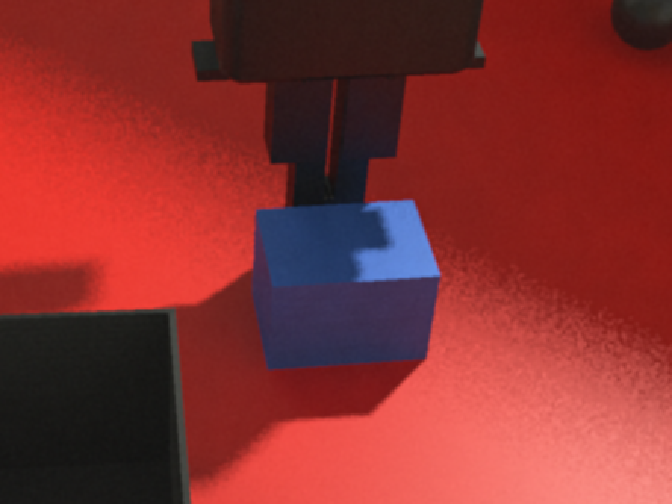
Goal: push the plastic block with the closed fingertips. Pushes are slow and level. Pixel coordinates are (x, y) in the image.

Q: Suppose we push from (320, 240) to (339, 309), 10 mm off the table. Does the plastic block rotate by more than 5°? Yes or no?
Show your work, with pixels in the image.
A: In the image, it goes mostly down.
The center of mass is at (341, 284). Projected to the push's height, it's at (338, 307).
The push's line passes through the center of mass.
Pushing down, through the center of mass, slides it with almost no turn.
Answer: No
